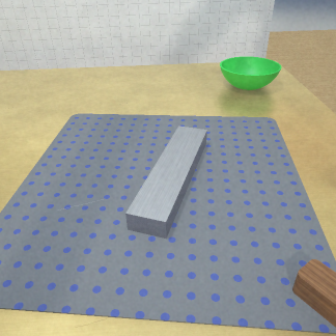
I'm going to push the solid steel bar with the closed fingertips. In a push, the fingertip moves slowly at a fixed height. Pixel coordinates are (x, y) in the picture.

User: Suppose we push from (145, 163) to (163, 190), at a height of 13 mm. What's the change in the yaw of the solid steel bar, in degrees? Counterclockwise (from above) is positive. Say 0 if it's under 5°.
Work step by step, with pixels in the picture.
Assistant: In the picture, it goes mostly down.
The center of mass is at (173, 171).
The push's line passes left of the center of mass.
Pushing down, left of the center of mass, turns it counterclockwise.
Answer: 16
